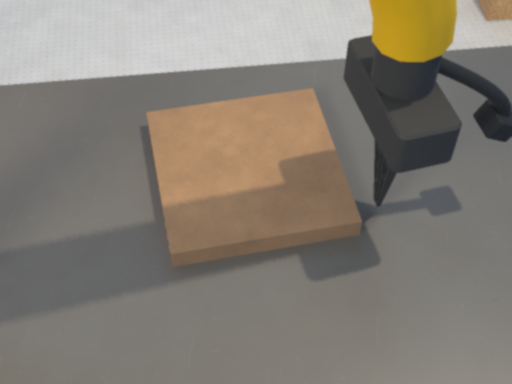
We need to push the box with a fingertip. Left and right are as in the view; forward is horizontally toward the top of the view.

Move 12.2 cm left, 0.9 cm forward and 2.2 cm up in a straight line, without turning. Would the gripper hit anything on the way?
Yes.
